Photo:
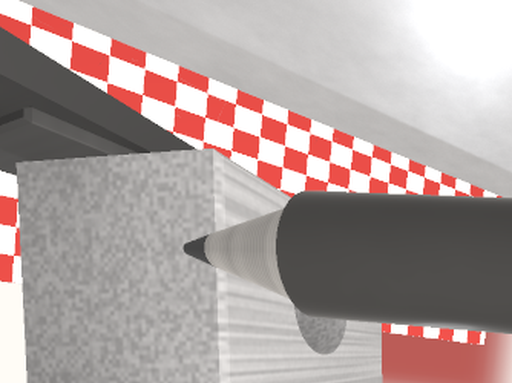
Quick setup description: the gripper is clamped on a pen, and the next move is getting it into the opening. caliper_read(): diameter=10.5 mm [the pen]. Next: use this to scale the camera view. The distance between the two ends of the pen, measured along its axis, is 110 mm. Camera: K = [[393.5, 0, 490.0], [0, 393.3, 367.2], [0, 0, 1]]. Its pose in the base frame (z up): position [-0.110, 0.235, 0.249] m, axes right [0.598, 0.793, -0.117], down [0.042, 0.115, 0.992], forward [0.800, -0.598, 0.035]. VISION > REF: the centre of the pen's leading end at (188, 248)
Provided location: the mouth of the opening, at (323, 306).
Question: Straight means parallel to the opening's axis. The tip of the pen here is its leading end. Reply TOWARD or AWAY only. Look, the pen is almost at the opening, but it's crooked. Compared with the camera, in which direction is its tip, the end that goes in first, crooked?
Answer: AWAY

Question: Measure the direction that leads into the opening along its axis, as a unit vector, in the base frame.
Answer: [-0.50, -0.86, 0.12]

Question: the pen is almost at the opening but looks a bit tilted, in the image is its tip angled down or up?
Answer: its tip is angled up.

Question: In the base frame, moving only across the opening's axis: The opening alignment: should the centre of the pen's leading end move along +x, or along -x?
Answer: +x

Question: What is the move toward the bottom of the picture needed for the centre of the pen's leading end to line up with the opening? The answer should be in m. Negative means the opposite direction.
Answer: +0.0069

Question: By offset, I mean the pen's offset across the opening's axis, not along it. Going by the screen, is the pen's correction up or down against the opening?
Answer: The correction is down on the screen.

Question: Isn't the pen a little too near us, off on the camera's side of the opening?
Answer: Yes

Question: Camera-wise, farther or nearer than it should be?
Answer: Nearer

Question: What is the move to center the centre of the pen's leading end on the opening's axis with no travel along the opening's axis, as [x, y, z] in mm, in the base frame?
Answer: [23.8, -13.6, 1.5]

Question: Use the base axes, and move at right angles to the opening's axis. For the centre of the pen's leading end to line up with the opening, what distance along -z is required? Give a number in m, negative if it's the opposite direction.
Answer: -0.0015

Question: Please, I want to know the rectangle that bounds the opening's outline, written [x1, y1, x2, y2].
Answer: [294, 256, 346, 354]

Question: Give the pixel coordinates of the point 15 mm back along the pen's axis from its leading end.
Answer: (342, 258)

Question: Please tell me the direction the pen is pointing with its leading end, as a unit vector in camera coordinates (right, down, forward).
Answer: [-0.99, -0.10, 0.14]

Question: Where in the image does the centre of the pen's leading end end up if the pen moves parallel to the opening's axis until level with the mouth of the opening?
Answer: (162, 249)
